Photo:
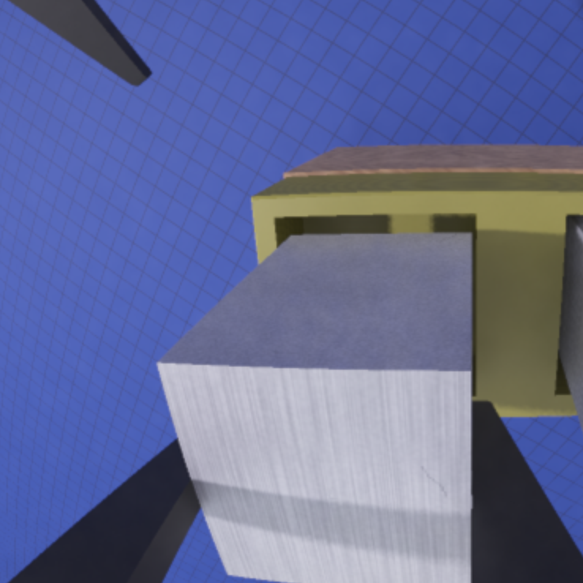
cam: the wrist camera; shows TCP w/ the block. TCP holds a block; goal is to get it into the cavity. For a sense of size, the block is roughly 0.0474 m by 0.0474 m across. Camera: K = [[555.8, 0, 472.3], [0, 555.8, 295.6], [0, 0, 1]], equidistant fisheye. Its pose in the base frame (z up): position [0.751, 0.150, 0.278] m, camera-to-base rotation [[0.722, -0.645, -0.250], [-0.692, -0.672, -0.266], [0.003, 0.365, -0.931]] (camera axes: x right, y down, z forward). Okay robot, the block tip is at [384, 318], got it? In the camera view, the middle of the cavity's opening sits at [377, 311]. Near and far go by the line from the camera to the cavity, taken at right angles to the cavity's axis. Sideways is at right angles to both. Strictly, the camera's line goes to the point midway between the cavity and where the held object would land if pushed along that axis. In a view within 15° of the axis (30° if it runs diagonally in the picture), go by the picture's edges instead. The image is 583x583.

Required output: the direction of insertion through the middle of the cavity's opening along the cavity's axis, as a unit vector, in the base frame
[0.00, 0.00, -1.00]
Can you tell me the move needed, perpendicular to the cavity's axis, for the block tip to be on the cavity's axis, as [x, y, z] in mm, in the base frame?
[-1.9, 1.8, 0.0]
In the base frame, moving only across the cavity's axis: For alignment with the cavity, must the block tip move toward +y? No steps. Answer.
yes
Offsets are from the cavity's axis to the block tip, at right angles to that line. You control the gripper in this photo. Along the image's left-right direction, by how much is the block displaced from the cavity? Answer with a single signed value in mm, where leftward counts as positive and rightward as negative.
-2.4 mm
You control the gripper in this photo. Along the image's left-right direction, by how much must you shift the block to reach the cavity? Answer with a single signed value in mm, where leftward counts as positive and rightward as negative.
+2.4 mm
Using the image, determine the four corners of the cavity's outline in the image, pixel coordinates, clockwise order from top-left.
[273, 217], [476, 213], [476, 396], [297, 393]
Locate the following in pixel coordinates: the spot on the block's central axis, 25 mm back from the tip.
[368, 362]
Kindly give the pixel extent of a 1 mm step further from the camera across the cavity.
3.2
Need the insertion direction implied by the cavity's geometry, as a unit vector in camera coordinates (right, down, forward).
[0.00, -0.37, 0.93]
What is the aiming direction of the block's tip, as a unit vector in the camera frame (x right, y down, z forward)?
[0.00, -0.37, 0.93]
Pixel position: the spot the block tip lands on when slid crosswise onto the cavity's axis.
[374, 318]
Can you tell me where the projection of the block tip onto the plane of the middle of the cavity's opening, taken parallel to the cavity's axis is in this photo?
[386, 311]
